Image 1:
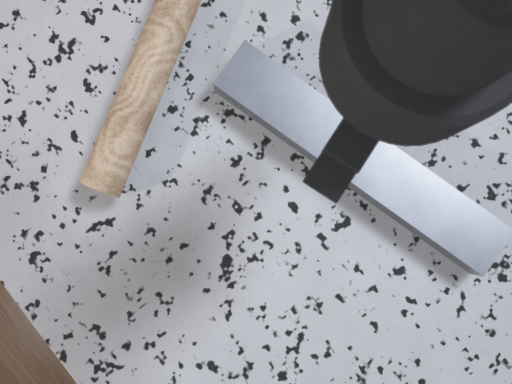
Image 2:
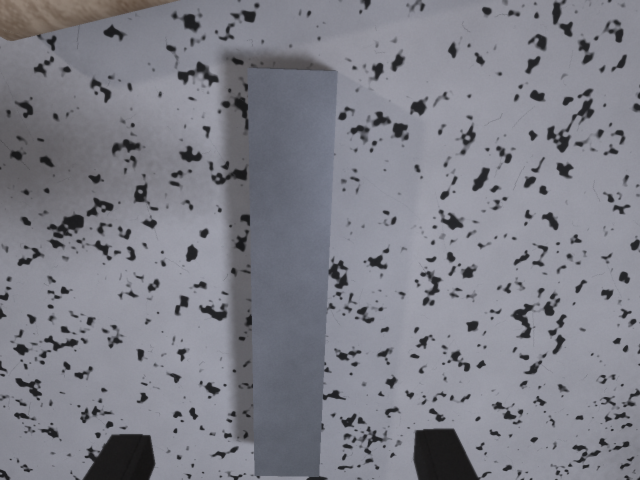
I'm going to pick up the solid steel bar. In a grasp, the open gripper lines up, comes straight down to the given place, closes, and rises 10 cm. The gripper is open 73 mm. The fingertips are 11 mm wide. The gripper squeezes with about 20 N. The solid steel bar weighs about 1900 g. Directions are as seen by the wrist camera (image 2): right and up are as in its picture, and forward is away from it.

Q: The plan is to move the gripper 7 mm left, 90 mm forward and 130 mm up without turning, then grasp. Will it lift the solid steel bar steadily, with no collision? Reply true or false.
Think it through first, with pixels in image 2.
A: Open fingertips: (206, 86) and (362, 84)
Their height above the table: 13 mm
Way in: clear.
The fingers overlap it by 12 mm from their tips.
Width at the pads: 39 mm
Once gripped, the pads press on it head-on.
Weight: about 1900 g
Center of mass: (290, 295), 110 mm horizontally from the middle of where it's gripped
That's more twist than the pads can resist.
Answer: false
